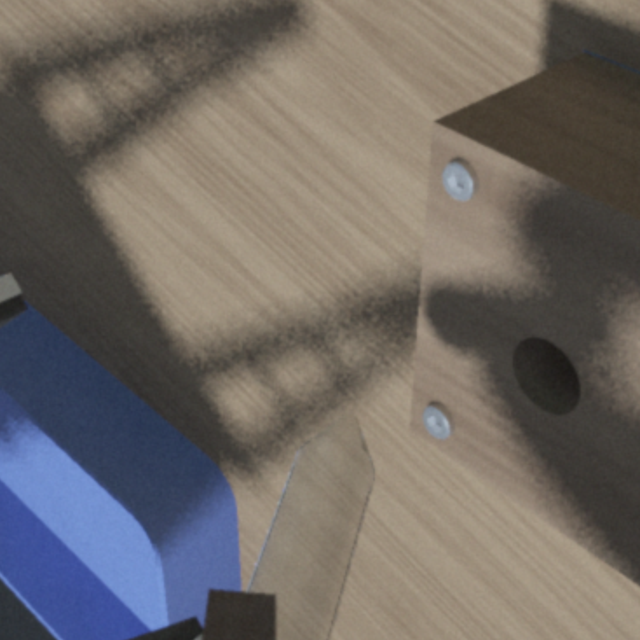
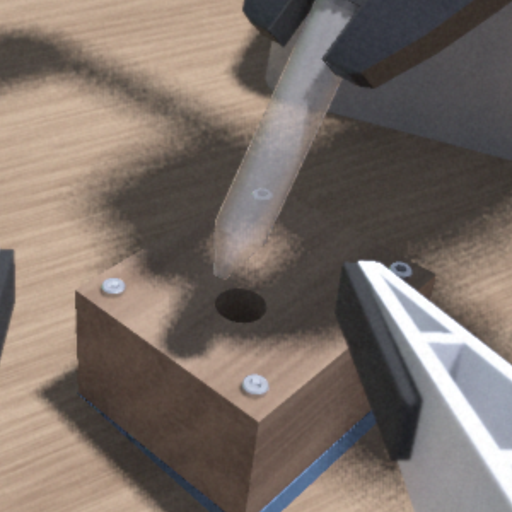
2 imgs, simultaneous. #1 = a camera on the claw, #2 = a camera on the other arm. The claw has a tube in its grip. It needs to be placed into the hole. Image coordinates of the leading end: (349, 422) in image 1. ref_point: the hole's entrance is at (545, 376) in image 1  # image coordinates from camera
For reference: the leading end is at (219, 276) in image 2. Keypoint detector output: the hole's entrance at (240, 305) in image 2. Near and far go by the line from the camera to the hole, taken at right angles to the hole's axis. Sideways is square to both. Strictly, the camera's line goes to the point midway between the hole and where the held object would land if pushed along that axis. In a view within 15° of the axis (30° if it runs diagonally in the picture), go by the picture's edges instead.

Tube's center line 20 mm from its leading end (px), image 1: (311, 540)
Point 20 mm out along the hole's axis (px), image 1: (434, 453)
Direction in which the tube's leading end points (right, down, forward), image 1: [0.19, -0.48, 0.85]
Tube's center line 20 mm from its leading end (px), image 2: (267, 171)
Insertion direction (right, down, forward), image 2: [-0.02, 0.79, 0.62]
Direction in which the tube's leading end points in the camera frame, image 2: [-0.40, 0.90, 0.19]
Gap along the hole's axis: 18.9 mm
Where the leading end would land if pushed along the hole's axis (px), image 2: (212, 353)
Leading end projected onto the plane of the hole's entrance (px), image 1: (454, 356)
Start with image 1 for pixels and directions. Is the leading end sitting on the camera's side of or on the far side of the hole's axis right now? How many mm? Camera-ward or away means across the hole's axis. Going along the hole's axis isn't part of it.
12.7 mm to the far side
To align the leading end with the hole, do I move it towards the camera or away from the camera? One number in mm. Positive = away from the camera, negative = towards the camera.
-12.7
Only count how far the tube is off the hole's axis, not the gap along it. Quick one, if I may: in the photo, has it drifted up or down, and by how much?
Up, 8.3 mm
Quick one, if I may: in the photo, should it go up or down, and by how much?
Down, 8.3 mm
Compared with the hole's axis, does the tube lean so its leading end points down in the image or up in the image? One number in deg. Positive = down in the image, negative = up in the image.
-26
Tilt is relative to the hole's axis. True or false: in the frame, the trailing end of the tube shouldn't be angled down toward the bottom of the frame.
True
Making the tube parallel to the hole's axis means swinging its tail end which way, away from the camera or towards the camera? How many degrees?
23° away
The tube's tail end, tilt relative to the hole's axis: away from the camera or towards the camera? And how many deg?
23° towards
